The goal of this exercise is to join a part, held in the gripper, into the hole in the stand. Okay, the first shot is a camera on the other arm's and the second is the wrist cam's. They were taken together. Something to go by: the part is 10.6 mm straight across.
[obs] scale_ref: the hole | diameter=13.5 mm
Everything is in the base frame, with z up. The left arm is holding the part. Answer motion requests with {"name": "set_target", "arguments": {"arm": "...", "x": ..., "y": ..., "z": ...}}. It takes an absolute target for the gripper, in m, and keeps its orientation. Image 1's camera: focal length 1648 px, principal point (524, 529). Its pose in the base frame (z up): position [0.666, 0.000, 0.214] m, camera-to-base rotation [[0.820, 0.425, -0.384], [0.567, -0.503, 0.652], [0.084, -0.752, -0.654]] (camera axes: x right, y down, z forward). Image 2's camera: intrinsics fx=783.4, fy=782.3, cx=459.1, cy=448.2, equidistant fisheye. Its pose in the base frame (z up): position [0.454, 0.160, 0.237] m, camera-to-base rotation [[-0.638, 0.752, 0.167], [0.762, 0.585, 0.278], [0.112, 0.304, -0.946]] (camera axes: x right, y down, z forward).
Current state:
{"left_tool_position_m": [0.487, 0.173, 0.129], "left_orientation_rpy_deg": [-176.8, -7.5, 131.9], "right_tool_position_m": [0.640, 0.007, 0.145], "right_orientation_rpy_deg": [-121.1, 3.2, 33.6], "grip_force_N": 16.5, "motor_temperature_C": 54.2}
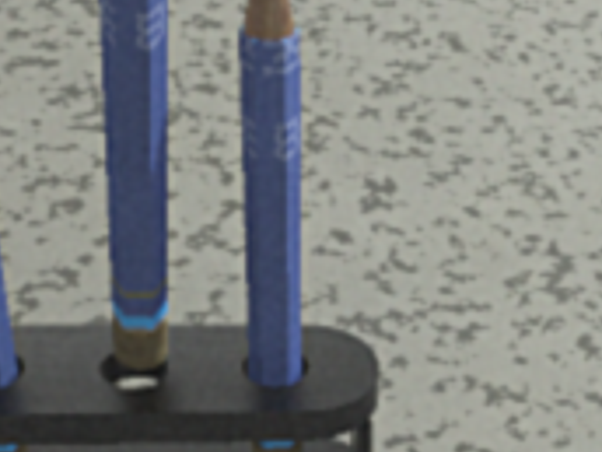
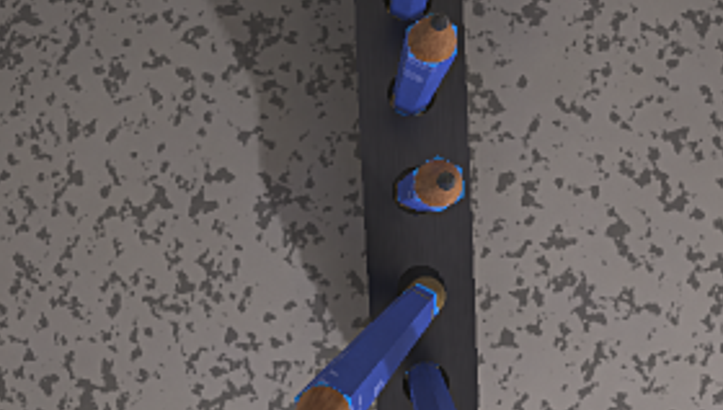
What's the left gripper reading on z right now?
0.129 m
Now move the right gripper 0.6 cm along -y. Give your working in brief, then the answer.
Now at [0.640, 0.007, 0.145]
Move by [0.000, -0.006, 0.000]
x: 0.640 + 0.000 = 0.640
y: 0.007 - 0.006 = 0.001
z: 0.145 + 0.000 = 0.145
=> {"name": "set_target", "arguments": {"arm": "right", "x": 0.640, "y": 0.001, "z": 0.145}}
